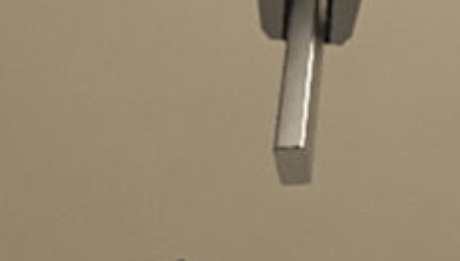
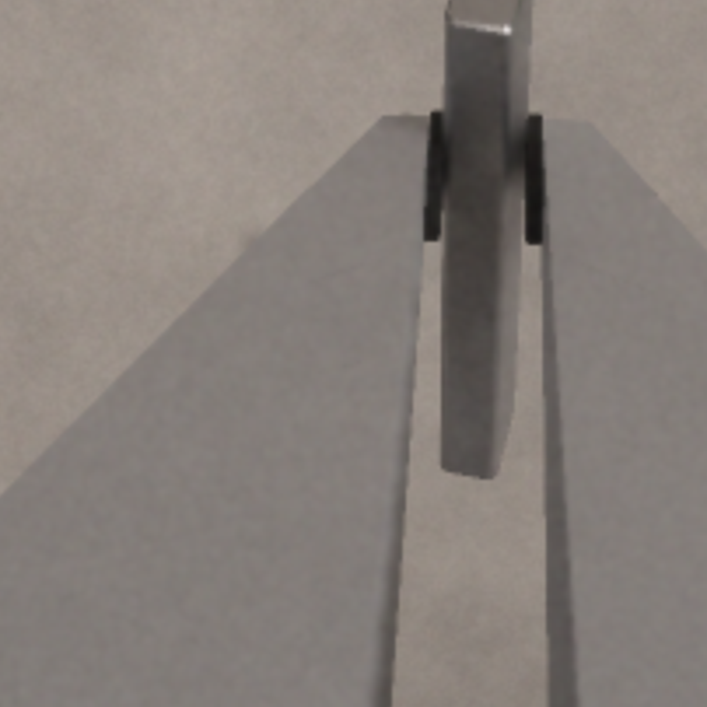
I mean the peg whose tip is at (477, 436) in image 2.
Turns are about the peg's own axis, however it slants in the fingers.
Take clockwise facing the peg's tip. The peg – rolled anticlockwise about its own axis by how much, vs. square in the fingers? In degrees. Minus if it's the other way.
11

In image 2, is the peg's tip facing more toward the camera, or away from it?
Away
